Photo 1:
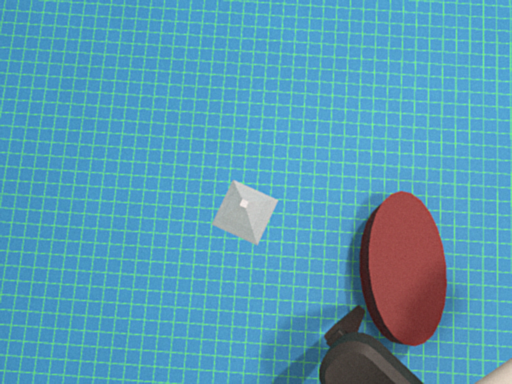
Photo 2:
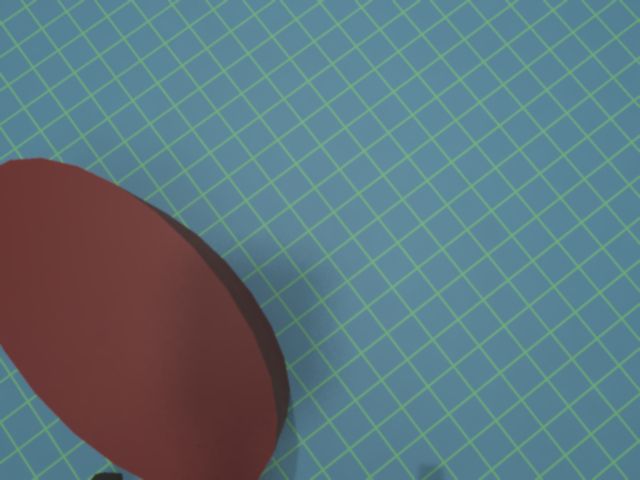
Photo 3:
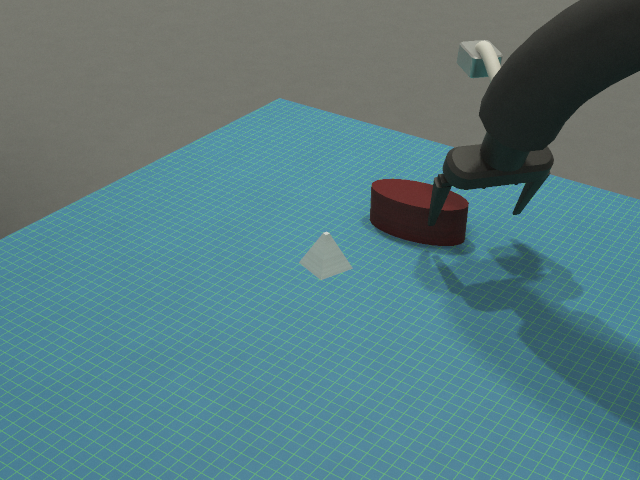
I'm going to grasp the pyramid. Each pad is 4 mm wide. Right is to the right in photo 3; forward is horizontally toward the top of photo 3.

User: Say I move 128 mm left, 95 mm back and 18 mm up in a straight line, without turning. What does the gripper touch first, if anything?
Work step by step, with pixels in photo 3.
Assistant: Path of the gripper's tip: (473, 219) to (353, 249)
Height above the table: 30 mm to 48 mm
Nothing is in the way.
Answer: Nothing
